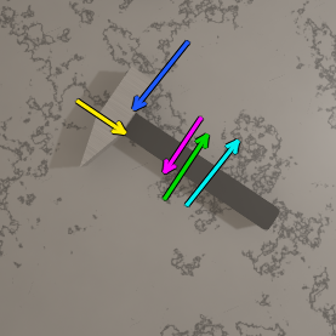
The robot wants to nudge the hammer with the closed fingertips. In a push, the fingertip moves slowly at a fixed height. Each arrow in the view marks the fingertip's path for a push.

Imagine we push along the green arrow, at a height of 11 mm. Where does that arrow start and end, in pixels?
From [164, 198] to [206, 135]

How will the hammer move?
It slides, and turns counterclockwise by about 40° (seen from above).
